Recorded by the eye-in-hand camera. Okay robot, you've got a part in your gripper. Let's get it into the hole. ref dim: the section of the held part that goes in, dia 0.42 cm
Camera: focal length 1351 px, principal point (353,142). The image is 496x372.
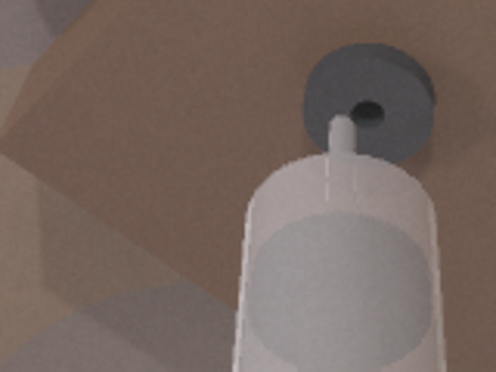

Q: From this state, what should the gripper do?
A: Tilt the part's back end 4 deg left and 4 deg towards the camera, pivoting on its tip. Shift the part 3.4 mm right and 2.4 mm away from the camera. Then push it straight in.
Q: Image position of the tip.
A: (342,125)
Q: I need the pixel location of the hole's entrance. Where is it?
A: (367,115)
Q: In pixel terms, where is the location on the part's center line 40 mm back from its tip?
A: (339,349)
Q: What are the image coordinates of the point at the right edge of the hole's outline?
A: (385,117)
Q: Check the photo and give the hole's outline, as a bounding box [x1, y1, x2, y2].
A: [350, 101, 385, 129]
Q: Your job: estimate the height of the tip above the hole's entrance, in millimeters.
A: 6.4 mm
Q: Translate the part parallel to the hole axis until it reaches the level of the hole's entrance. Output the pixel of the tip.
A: (345,98)
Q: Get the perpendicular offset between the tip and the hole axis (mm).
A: 4.1 mm
